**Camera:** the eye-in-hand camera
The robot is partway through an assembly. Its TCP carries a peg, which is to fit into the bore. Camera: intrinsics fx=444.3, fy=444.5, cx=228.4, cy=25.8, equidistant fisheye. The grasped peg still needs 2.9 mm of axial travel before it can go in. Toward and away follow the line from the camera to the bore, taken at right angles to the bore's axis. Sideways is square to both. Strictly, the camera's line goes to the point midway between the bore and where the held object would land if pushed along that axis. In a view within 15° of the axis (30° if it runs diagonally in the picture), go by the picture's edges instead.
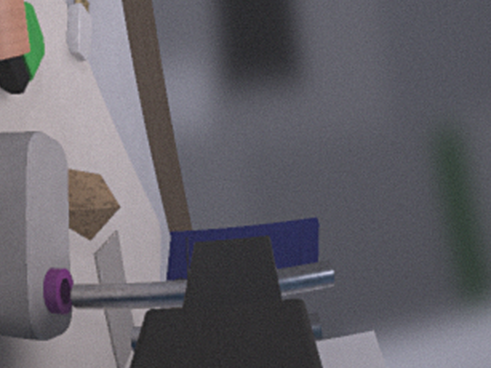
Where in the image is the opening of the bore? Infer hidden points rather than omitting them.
(65, 291)
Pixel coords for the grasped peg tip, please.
(76, 296)
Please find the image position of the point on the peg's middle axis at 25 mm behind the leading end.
(162, 294)
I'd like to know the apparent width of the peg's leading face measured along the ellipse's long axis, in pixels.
26
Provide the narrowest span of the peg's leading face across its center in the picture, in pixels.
9
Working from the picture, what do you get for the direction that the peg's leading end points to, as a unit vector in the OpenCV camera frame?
[-0.99, 0.11, -0.04]
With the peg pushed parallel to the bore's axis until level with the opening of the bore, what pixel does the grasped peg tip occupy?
(66, 296)
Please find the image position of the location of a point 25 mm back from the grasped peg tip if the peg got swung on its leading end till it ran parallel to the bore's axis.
(162, 297)
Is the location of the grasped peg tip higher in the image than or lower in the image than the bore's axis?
Lower
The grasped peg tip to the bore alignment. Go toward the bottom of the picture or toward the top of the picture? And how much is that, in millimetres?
1.3 mm up
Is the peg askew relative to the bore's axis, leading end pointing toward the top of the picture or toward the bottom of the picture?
Down
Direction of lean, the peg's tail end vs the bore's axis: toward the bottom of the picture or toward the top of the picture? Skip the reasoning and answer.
Up
